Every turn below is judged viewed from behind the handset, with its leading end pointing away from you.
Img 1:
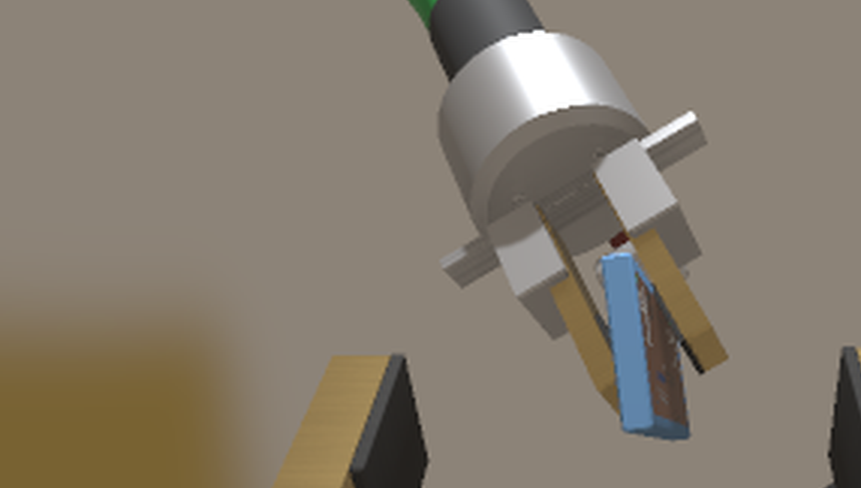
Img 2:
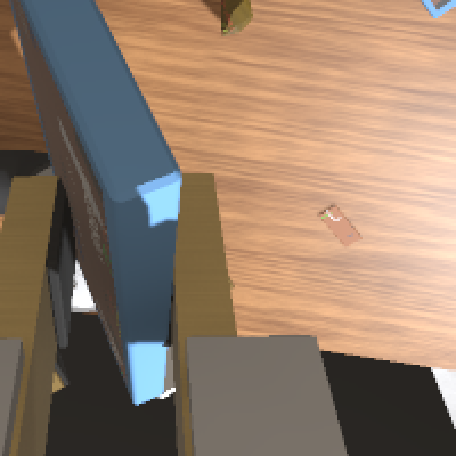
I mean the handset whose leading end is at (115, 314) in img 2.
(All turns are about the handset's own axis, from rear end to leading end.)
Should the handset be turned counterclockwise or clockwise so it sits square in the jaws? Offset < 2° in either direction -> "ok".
clockwise
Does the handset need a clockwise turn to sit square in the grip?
yes
